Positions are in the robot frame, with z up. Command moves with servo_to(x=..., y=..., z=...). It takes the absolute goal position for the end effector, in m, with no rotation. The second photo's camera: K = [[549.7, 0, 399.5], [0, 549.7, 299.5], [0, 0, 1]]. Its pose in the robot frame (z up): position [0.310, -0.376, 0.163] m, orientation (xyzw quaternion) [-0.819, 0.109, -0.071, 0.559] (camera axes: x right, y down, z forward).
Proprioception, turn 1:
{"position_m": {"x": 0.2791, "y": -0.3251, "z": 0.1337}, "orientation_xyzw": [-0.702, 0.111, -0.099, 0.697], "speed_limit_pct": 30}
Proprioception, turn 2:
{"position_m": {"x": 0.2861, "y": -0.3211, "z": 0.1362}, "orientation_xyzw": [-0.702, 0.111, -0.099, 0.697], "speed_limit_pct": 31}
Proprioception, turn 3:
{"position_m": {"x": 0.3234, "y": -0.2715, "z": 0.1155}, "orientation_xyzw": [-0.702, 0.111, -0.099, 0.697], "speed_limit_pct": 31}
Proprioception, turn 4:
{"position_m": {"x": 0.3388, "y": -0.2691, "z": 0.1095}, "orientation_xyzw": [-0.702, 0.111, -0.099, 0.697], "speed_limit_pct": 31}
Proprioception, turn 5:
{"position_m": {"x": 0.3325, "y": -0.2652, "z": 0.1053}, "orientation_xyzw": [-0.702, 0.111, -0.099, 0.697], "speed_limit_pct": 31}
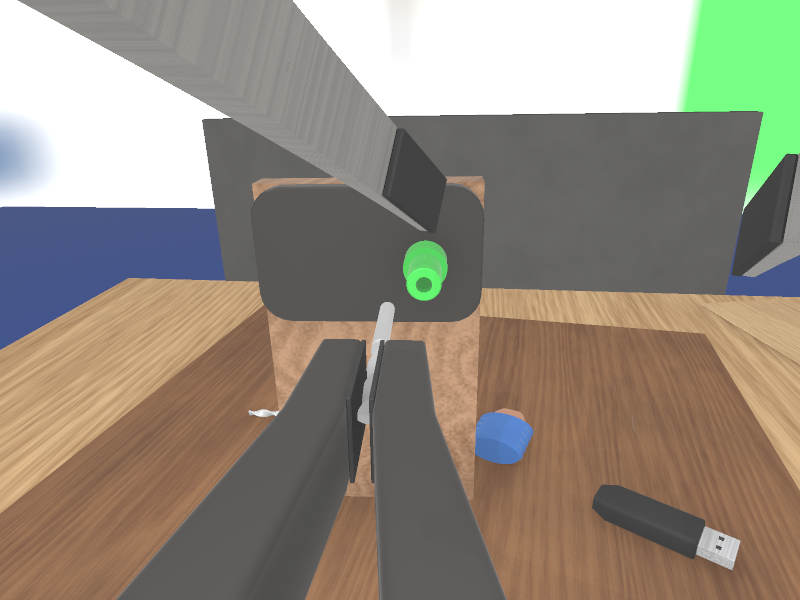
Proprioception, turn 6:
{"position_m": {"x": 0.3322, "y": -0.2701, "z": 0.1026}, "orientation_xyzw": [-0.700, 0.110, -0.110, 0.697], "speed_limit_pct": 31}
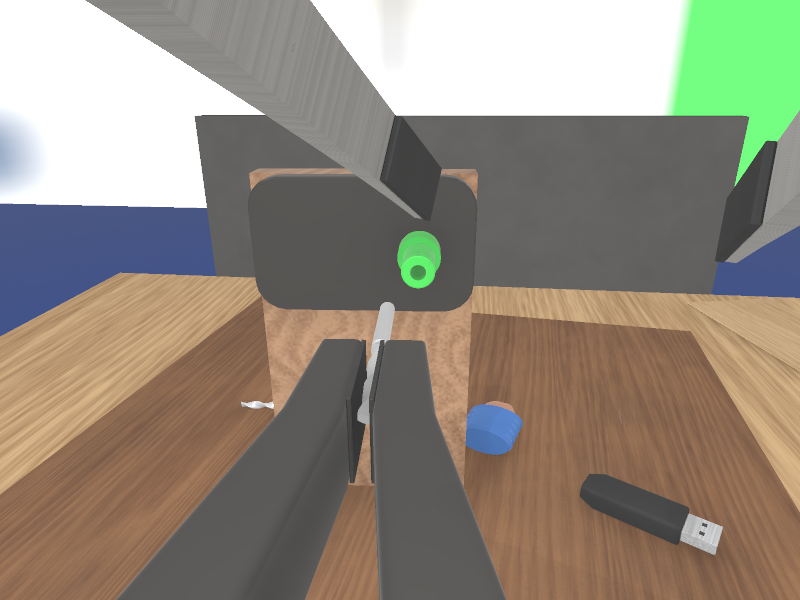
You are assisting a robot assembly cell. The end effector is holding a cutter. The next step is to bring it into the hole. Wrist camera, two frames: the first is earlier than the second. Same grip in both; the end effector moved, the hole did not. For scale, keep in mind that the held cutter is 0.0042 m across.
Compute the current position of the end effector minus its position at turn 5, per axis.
{"x": -0.0003, "y": -0.0049, "z": -0.0027}

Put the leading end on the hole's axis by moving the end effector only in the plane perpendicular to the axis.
servo_to(x=0.3403, y=-0.2727, z=0.1083)
